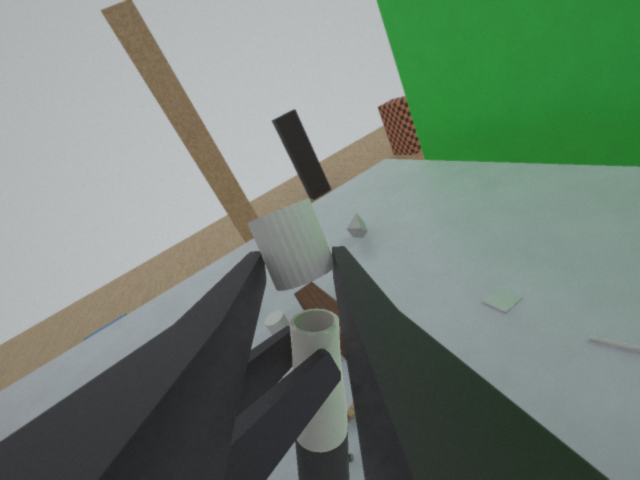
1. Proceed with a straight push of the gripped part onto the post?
Not yet. Tilt the gripped part's tail end 18.5° right and 10.4° to the near side, pivoting on its leading end. Shift the gripped part 2 mm right and 5 mm to the near side. Then push it straight on.
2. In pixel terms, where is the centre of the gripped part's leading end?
(306, 276)
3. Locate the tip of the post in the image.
(314, 320)
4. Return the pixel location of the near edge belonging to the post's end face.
(315, 334)
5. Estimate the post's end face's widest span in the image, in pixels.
49 px
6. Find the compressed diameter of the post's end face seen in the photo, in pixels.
26 px
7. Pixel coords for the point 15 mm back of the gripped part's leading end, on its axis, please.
(290, 238)
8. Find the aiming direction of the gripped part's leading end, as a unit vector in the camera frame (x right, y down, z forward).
[0.37, 0.92, 0.11]
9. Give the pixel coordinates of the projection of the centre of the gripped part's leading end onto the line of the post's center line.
(311, 281)
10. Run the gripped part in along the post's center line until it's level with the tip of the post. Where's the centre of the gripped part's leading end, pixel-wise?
(308, 313)
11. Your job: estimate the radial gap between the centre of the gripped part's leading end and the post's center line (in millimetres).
5 mm
